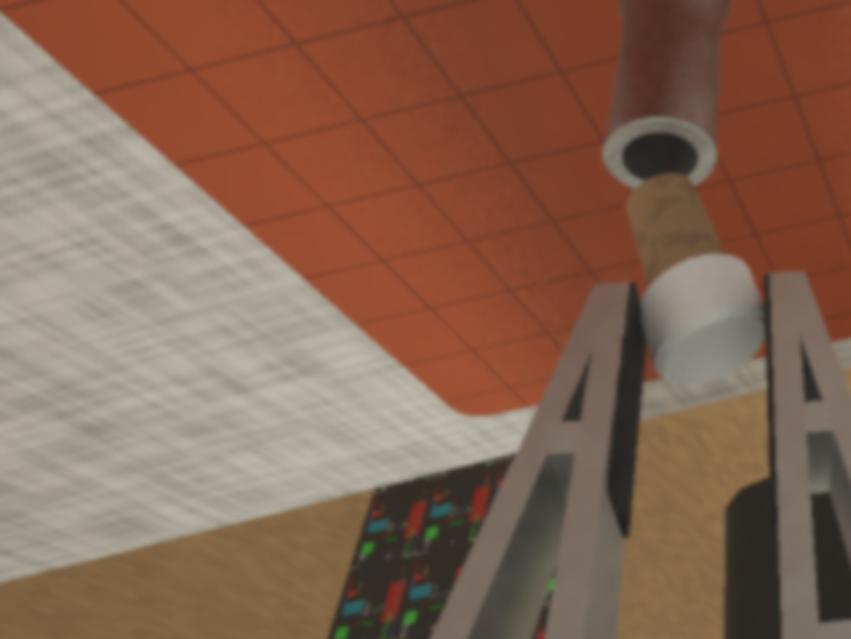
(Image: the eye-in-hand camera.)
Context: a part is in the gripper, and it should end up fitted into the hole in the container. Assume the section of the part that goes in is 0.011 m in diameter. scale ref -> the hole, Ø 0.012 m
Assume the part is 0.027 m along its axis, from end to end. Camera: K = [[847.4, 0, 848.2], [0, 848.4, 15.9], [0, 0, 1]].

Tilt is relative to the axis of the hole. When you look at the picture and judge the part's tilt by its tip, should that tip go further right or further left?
The tip should go further right.
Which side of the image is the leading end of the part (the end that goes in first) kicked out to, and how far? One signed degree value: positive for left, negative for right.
19°
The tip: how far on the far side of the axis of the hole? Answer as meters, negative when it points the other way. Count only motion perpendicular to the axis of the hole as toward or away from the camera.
-0.0008
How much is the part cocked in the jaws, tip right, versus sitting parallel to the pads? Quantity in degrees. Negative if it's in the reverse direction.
-19
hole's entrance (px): [660, 158]
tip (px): [661, 198]
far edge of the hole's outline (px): [658, 183]
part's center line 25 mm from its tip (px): [712, 339]
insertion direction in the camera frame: [-0.10, -0.63, 0.77]
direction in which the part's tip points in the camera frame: [-0.42, -0.58, 0.70]
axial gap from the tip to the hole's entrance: 0.0084 m
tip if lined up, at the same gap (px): [656, 201]
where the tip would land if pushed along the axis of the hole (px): [664, 155]
